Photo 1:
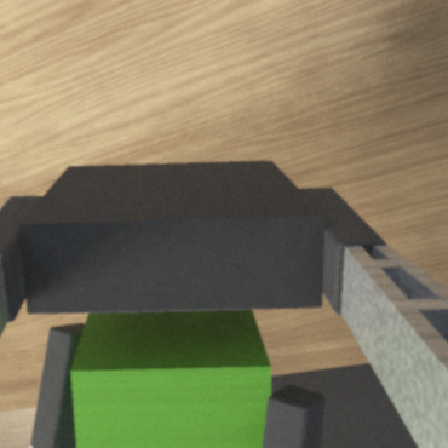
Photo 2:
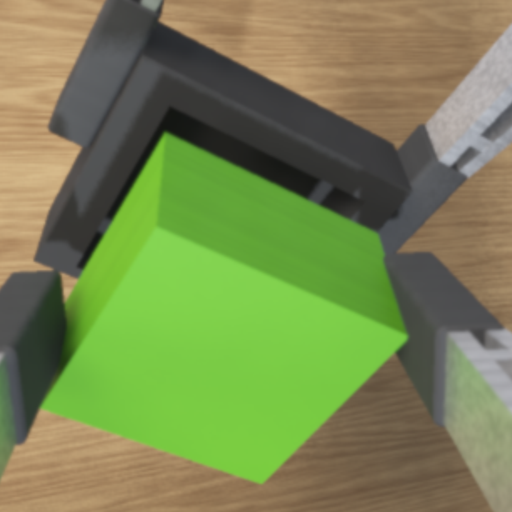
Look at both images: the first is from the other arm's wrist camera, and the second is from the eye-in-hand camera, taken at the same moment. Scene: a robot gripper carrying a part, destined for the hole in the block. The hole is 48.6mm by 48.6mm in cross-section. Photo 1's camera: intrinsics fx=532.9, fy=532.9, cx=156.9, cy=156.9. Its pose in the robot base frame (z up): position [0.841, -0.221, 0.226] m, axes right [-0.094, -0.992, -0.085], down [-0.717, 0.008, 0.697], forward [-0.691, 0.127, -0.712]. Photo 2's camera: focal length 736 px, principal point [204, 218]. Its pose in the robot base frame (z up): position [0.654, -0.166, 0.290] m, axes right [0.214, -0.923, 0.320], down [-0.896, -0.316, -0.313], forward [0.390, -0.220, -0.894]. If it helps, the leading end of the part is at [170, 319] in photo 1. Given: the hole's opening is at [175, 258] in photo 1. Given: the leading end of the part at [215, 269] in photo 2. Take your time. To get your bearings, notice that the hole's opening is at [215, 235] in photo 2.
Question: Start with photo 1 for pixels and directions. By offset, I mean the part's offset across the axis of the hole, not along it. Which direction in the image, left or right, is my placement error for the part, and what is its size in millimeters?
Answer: Left, 2 mm

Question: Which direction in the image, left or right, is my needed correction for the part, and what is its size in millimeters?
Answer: Right, 2 mm
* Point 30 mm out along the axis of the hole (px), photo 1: [177, 355]

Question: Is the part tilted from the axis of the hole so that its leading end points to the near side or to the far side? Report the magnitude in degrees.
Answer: Near side, 0.1°
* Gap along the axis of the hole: 17 mm

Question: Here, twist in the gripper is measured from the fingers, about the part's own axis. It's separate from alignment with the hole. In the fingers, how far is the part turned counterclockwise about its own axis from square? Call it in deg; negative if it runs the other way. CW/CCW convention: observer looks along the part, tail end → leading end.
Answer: -31.7
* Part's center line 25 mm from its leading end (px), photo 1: [172, 398]
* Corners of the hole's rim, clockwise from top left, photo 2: [169, 105], [365, 201], [252, 338], [75, 267]

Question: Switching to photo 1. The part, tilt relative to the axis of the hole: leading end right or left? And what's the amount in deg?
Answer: Left, 0.2°
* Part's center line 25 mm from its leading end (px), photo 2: [216, 358]
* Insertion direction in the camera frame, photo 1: [-0.03, -0.98, -0.20]
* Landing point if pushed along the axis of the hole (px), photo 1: [168, 263]
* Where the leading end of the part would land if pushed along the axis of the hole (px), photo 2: [215, 222]
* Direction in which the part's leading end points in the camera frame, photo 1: [-0.04, -0.98, -0.20]

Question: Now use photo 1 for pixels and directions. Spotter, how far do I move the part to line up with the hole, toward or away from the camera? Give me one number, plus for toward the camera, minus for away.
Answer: -3 mm
